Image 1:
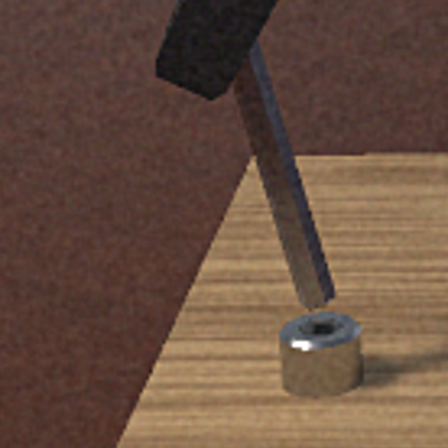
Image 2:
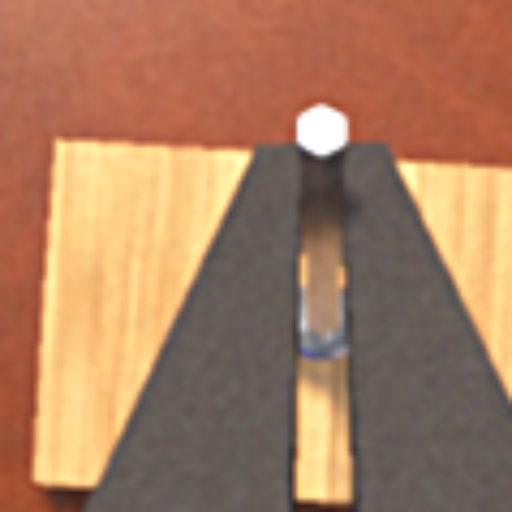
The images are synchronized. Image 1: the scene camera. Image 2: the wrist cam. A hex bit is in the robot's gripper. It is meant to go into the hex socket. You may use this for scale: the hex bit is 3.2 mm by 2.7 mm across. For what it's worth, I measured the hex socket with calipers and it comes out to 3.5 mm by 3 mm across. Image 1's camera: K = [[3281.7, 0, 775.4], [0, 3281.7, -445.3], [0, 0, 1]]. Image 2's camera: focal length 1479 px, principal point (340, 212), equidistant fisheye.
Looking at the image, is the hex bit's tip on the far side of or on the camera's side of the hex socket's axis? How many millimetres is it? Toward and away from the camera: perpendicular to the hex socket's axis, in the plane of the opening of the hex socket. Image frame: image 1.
0 mm
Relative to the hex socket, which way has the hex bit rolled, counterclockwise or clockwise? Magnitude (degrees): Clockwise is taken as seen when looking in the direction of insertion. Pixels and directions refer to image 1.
Hard to tell from this view: probably between 2 deg clockwise and 26 deg counterclockwise. I'd look again from closer, or from another side.
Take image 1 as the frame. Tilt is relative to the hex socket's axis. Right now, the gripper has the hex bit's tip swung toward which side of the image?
Right
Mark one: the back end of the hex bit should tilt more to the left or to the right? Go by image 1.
right
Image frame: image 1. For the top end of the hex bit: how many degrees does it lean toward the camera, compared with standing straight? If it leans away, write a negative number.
+2°
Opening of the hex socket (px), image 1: (320, 326)
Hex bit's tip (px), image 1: (318, 301)
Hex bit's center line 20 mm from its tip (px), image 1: (252, 86)
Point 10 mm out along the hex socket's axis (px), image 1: (314, 214)
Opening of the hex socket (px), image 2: (322, 320)
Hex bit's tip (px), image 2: (322, 319)
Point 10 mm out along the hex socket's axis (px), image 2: (330, 316)
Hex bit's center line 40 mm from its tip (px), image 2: (321, 148)
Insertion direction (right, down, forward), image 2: [-0.07, 0.10, 0.99]
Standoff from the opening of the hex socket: 2 mm
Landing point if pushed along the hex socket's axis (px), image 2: (321, 320)
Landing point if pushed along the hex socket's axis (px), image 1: (320, 327)
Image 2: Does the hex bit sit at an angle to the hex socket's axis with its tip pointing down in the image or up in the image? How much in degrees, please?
Down, 13 deg
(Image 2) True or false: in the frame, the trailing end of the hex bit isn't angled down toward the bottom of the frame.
True
